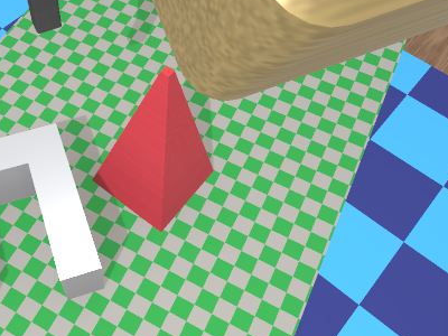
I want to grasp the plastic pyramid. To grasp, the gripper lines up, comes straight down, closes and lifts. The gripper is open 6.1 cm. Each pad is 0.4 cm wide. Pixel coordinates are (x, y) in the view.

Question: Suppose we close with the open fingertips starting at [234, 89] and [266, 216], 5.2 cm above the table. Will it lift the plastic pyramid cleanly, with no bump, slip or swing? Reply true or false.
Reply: false
